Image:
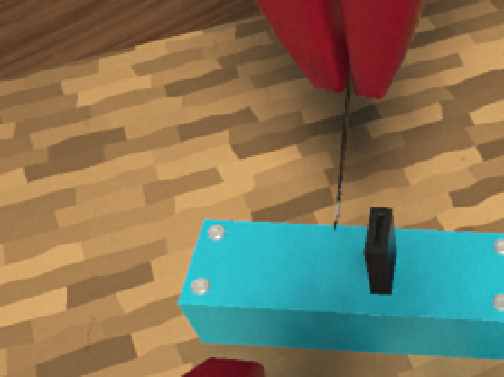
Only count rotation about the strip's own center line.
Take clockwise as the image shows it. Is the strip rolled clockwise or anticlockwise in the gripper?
Anticlockwise

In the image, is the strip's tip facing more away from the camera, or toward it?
Away

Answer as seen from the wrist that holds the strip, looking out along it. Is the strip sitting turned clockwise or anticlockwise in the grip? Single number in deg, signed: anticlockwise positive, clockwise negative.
11
